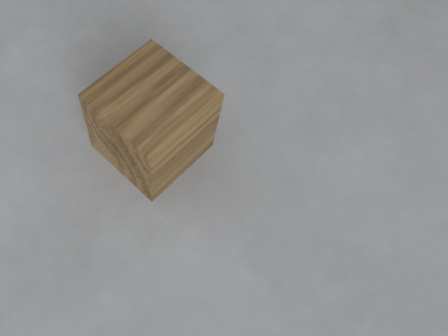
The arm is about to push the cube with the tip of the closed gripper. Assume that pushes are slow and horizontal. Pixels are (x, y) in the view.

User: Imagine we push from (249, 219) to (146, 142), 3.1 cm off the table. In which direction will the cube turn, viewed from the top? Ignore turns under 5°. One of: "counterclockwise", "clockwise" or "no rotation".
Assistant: clockwise
